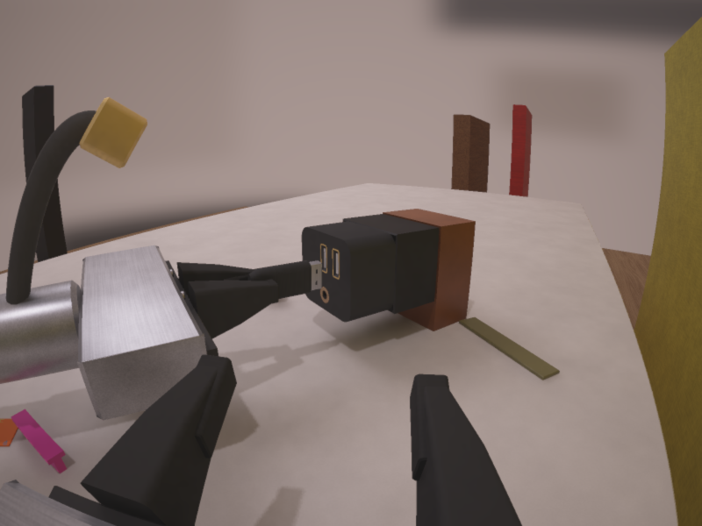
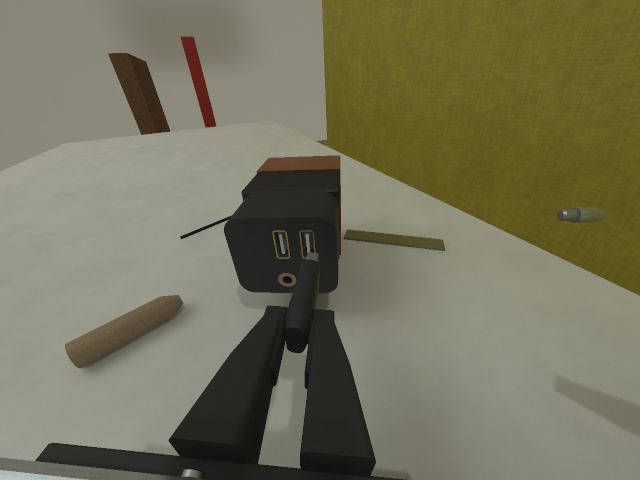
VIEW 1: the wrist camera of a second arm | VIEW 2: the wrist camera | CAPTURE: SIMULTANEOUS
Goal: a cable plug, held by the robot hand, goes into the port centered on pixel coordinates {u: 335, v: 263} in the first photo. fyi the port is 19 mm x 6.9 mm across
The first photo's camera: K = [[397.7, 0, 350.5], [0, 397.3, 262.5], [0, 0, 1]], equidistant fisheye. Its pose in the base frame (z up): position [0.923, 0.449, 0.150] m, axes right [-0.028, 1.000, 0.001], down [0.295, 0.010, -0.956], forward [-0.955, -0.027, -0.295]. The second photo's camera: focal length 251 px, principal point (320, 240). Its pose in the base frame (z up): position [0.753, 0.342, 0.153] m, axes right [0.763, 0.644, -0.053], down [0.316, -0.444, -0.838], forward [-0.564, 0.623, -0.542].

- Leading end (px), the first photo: (319, 274)
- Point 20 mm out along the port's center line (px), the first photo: (310, 268)
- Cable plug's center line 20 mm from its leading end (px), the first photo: (292, 279)
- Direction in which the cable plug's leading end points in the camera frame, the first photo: [0.86, -0.15, 0.50]
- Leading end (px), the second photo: (313, 265)
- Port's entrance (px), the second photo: (307, 245)
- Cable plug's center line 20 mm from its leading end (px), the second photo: (307, 290)
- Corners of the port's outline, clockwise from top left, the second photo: (300, 231), (312, 231), (314, 257), (303, 257)
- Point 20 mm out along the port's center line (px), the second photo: (303, 265)
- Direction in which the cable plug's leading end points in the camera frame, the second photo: [0.13, -0.54, 0.83]
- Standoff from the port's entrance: 1.54 cm
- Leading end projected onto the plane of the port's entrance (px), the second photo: (315, 249)
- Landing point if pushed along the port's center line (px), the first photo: (339, 270)

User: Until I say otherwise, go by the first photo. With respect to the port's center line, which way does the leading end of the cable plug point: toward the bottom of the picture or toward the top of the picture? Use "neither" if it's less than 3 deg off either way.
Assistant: neither

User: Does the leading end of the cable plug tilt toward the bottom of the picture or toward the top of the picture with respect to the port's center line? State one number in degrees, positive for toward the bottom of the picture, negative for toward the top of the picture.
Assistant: 1

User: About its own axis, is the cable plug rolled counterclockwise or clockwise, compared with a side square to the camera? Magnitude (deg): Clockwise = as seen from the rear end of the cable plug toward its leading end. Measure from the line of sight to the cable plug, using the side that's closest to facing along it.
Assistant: 26 deg clockwise

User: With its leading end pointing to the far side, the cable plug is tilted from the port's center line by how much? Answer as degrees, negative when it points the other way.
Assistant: -3

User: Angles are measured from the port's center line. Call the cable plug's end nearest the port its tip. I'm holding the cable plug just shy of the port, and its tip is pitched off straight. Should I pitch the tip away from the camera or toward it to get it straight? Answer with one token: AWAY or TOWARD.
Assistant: AWAY

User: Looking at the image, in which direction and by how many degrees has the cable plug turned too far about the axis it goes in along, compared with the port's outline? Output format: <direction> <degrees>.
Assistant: clockwise 5

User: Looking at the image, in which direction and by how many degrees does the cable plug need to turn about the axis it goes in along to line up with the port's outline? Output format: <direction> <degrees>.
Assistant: counterclockwise 5

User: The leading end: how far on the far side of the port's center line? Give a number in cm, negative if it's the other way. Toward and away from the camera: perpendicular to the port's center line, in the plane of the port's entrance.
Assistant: -0.29

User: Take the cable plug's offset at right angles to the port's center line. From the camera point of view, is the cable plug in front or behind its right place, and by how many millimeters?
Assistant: In front, 2.9 mm
